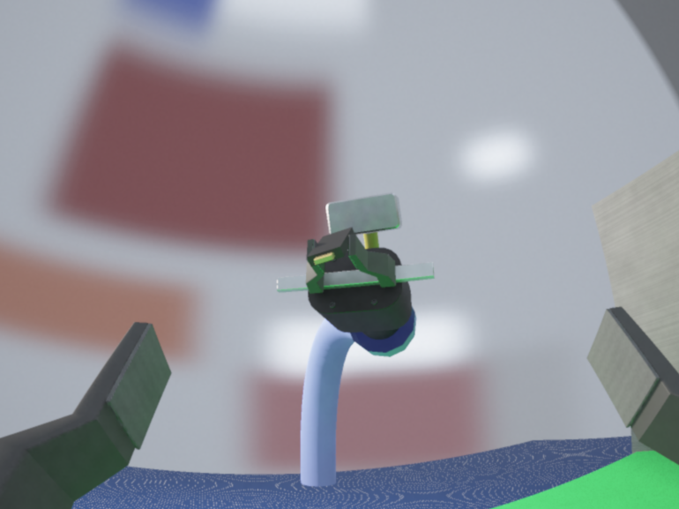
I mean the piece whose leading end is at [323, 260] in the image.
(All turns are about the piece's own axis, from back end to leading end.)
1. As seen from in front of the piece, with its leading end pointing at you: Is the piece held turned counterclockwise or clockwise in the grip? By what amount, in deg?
11 degrees counterclockwise

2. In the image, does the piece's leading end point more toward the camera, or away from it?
Toward

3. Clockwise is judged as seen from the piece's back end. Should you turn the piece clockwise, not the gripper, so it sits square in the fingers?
No
